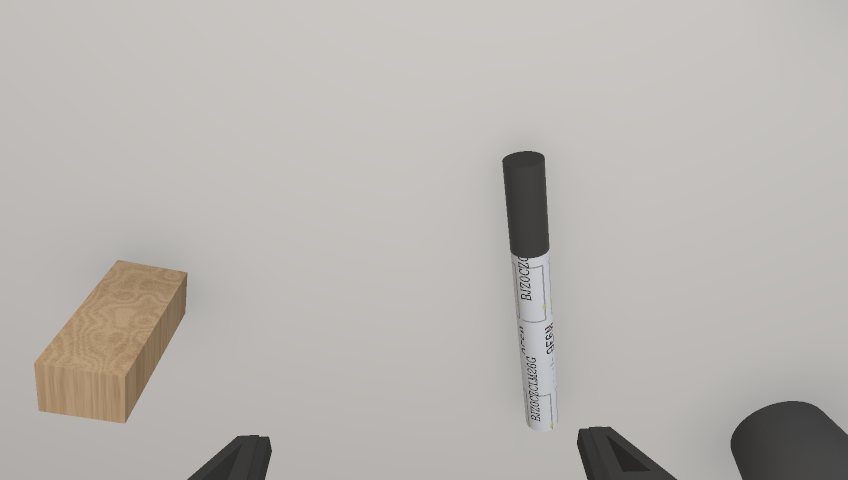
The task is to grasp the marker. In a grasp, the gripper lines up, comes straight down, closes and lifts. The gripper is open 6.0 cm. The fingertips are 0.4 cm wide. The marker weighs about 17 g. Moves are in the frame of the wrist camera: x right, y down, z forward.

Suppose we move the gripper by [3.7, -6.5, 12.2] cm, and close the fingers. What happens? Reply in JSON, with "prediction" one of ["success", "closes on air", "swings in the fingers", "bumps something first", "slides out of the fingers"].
{"prediction": "success"}

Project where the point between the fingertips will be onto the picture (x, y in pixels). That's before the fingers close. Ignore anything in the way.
[516, 173]

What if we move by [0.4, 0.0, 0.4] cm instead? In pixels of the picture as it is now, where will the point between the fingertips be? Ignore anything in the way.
[445, 431]

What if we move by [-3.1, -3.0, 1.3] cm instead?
[282, 280]

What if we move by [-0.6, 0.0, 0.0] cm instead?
[394, 438]

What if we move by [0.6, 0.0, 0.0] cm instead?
[455, 438]

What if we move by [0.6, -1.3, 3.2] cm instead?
[448, 342]
